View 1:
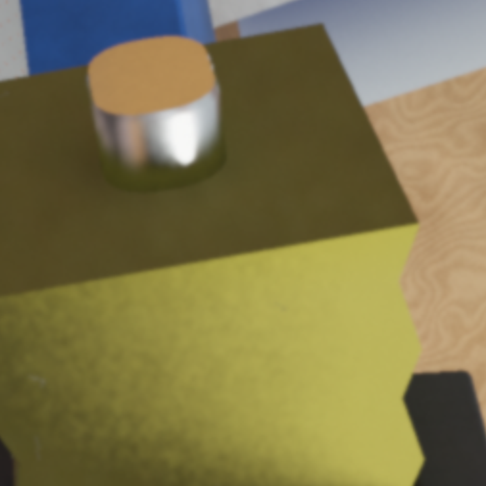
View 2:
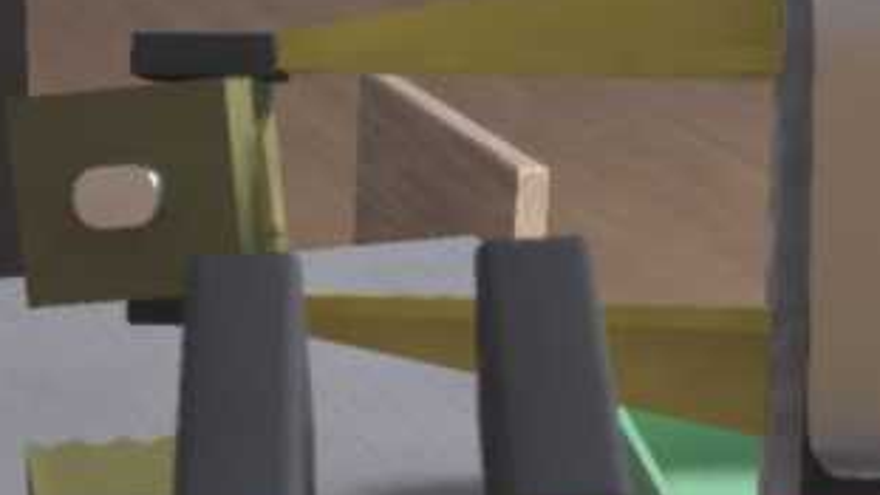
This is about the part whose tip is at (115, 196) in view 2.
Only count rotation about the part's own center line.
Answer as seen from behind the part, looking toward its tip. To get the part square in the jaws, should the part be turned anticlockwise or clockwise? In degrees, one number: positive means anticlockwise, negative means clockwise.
6.1
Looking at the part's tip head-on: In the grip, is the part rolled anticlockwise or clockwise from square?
anticlockwise
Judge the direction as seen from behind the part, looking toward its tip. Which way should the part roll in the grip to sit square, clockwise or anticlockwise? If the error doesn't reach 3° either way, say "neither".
anticlockwise
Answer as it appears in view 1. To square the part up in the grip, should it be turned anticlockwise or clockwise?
clockwise
